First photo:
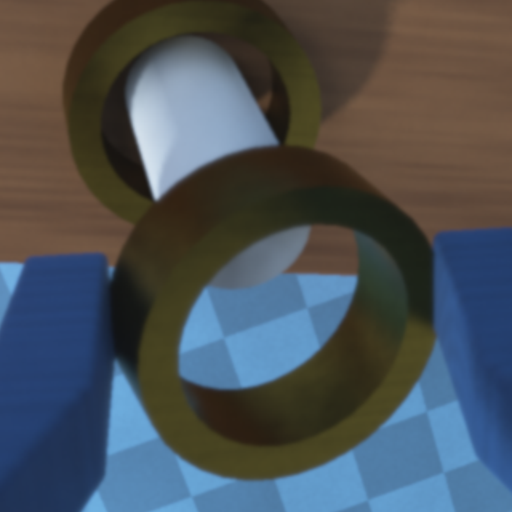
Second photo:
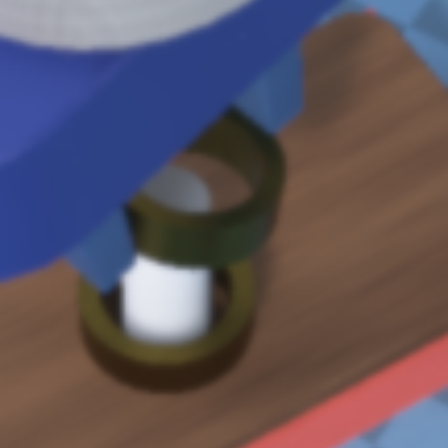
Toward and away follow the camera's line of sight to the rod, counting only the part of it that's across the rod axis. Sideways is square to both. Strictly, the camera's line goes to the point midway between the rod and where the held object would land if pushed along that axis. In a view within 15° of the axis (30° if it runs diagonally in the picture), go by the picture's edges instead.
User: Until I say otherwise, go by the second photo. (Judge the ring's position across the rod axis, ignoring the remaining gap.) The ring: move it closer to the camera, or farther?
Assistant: Farther

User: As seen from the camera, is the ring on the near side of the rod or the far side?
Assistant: near

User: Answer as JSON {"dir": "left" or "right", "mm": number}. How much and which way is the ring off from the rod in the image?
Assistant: {"dir": "right", "mm": 3.8}

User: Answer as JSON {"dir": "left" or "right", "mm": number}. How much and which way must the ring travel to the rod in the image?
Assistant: {"dir": "left", "mm": 3.8}

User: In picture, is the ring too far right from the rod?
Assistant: Yes

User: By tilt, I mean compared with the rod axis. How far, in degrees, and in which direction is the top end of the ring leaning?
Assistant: 7° to the right

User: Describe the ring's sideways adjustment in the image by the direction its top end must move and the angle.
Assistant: Left, 7°

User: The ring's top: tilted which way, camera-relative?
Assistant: Away from the camera.
